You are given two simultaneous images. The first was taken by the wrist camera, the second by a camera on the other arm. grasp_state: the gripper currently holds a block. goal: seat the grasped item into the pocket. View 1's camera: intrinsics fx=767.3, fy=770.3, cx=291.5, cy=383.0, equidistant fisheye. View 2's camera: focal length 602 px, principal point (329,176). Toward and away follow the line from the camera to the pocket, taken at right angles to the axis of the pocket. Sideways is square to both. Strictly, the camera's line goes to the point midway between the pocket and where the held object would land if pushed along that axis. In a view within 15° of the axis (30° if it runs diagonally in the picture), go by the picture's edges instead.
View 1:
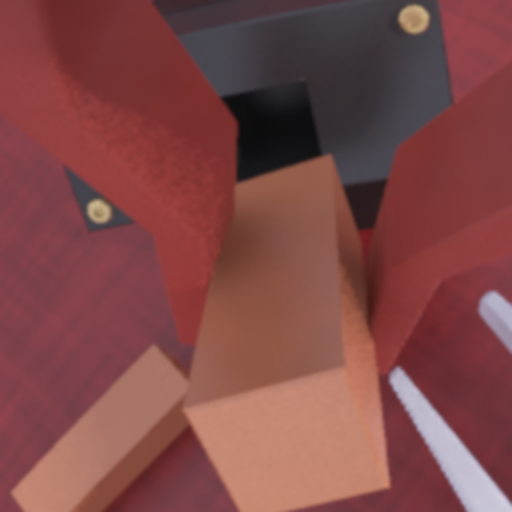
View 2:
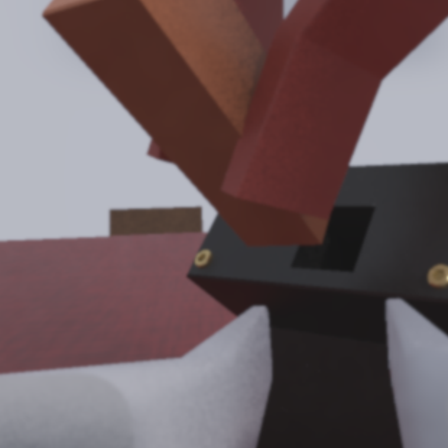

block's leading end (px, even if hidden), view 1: (298,213)
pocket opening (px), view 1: (268,133)
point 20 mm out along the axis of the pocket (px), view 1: (257,171)
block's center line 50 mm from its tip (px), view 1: (292,373)
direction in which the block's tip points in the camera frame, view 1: [0.02, -0.60, 0.80]
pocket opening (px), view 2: (332,236)
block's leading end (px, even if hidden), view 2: (295,211)
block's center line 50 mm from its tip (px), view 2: (168,40)
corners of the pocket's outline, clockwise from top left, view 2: (314,205), (376,205), (353,272), (290,267)
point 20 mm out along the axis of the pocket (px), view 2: (295,193)
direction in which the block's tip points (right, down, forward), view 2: [0.40, 0.62, 0.67]
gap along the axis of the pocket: 24.1 mm
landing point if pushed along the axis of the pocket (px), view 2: (343,264)
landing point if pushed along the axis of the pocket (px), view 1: (306,162)

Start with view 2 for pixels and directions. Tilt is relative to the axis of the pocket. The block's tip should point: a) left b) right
b

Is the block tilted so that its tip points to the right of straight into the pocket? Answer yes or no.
no

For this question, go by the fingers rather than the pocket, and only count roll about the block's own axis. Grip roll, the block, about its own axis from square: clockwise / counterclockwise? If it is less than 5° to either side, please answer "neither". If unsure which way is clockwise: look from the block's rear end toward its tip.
counterclockwise

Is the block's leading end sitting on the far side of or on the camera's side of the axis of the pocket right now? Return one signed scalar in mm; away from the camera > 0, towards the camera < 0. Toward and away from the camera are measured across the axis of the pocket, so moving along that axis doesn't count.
-9.9

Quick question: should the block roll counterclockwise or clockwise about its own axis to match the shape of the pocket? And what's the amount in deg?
clockwise, 7°

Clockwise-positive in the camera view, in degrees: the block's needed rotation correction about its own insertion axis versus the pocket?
7°

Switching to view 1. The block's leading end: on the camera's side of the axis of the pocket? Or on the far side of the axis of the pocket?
far side
